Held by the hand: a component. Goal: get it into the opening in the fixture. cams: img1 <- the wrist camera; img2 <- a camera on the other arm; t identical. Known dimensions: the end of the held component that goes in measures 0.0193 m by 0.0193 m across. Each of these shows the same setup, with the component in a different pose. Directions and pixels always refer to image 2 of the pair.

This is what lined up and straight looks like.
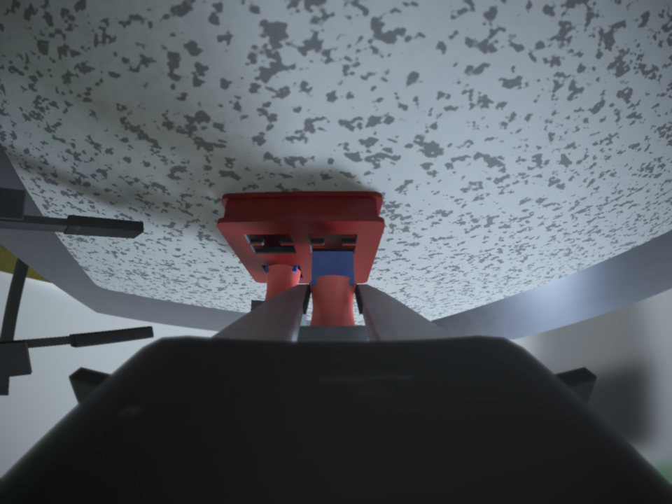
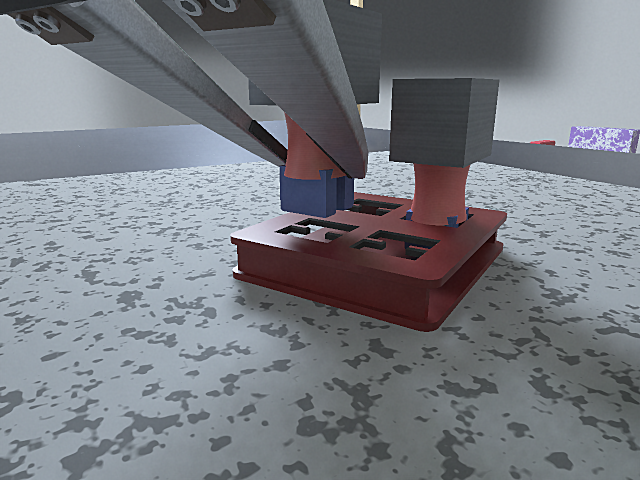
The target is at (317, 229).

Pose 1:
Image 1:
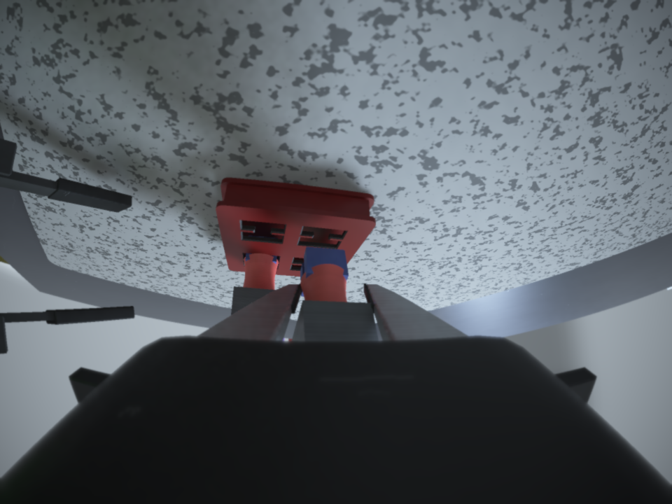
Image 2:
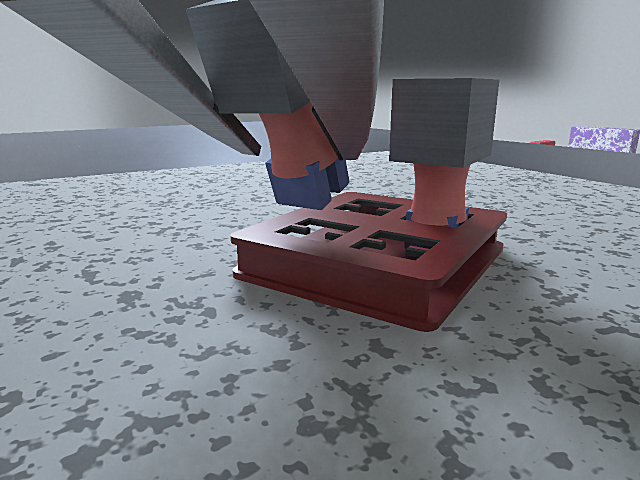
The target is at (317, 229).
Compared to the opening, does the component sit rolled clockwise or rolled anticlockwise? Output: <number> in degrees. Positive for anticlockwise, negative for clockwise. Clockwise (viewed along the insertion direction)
-1
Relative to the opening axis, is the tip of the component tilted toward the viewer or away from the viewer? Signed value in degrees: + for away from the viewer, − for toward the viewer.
15
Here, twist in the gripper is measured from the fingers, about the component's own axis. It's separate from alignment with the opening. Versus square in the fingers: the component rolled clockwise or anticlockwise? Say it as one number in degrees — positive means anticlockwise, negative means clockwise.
-13
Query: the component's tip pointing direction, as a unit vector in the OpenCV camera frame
[0.19, 0.82, 0.53]
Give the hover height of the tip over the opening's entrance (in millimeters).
13.7 mm

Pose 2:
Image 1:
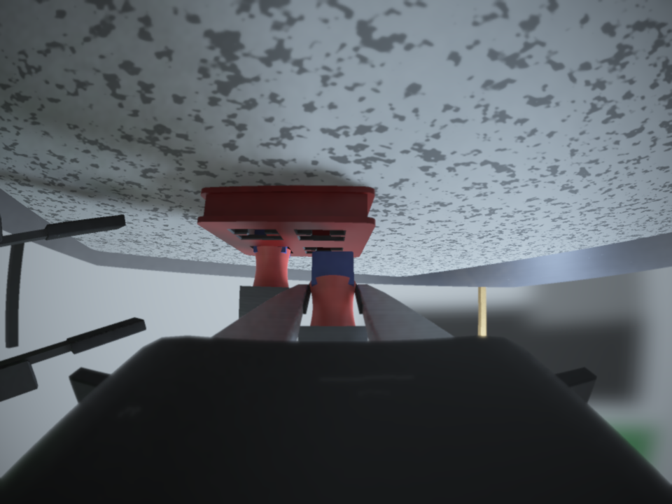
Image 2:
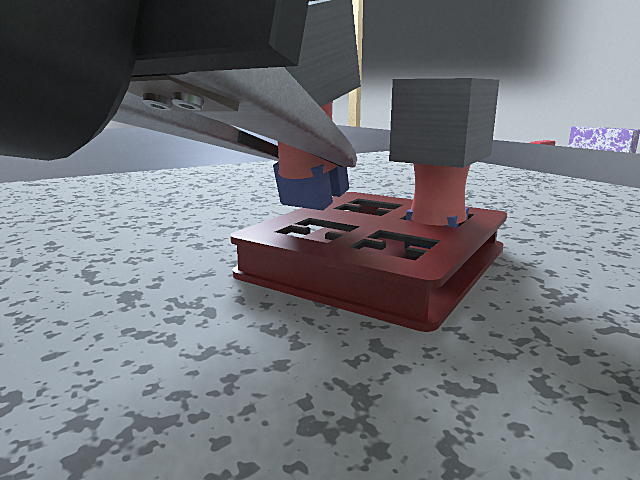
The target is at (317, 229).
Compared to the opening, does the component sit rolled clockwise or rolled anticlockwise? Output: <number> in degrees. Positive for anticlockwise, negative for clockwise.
0
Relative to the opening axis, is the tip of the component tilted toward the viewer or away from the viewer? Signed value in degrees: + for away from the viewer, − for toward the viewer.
11
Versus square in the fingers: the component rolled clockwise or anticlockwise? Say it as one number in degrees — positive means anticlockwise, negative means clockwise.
0
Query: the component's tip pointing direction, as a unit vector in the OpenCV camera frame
[0.14, 0.87, 0.48]
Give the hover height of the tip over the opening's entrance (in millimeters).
9.8 mm

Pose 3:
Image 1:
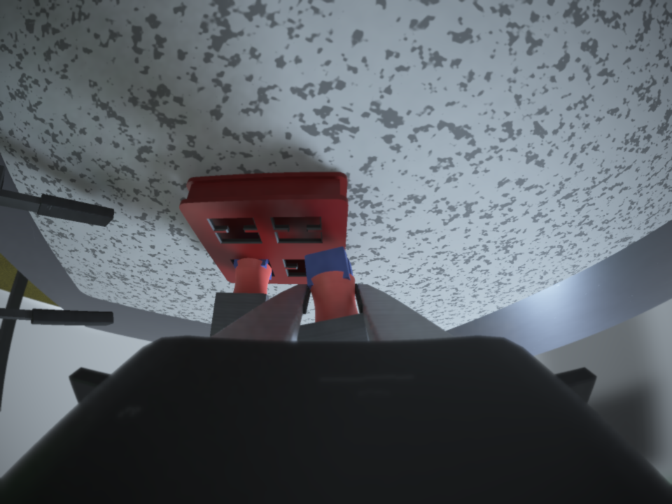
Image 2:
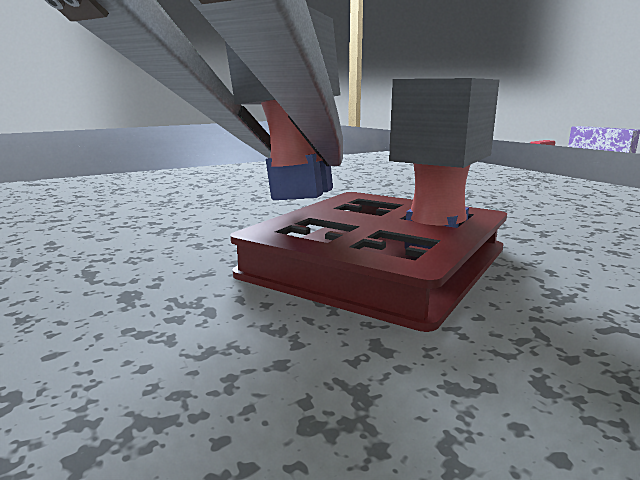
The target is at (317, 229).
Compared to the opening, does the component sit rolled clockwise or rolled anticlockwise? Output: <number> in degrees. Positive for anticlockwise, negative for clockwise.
13
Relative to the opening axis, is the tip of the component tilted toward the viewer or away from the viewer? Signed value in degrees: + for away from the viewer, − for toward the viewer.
-4
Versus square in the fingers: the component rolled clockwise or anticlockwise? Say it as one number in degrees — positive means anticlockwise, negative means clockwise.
13
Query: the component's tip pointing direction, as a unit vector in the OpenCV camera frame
[0.12, 0.96, 0.25]
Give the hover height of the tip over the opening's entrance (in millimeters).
8.9 mm

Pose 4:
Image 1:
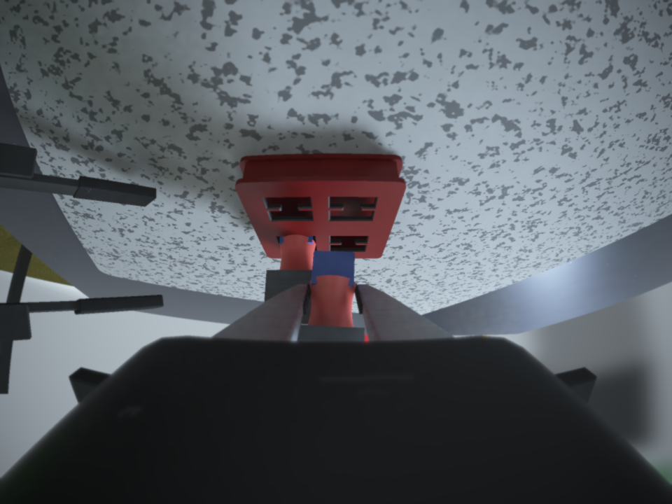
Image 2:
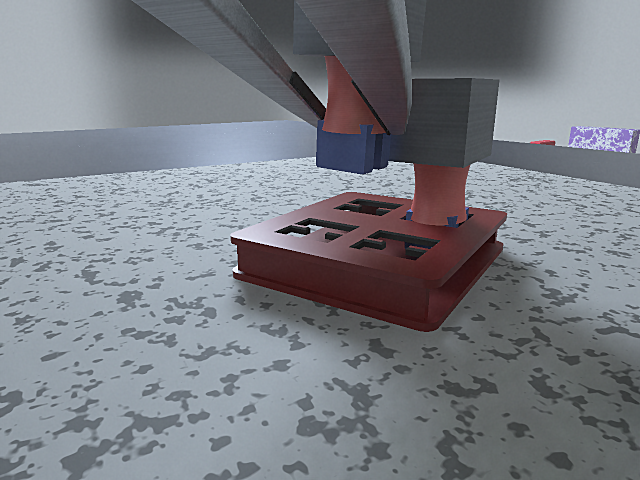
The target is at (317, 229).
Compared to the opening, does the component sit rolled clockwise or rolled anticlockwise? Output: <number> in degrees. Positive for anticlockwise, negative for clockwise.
0
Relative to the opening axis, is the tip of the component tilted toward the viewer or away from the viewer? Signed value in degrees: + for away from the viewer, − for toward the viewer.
1
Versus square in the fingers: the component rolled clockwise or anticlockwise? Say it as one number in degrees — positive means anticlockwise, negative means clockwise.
0
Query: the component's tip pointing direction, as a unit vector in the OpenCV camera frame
[-0.04, 0.94, 0.33]
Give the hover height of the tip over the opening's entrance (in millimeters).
22.4 mm

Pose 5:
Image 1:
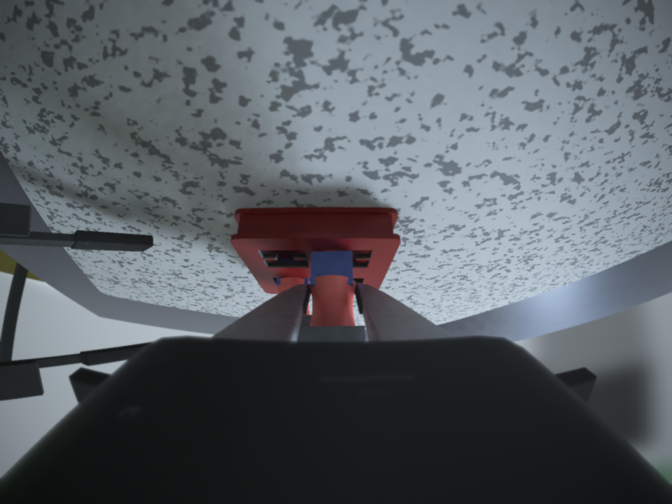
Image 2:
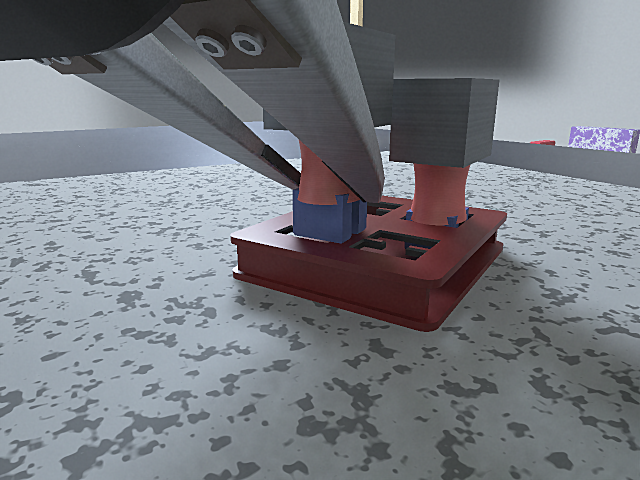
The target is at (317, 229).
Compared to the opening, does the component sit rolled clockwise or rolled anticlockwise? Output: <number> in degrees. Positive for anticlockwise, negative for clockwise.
3
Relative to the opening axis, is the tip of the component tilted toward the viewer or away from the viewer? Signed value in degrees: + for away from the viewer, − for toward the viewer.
0
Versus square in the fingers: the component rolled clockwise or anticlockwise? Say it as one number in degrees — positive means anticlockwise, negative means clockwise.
3
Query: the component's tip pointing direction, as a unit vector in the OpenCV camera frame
[0.00, 0.95, 0.31]
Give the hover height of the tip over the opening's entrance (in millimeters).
0.6 mm
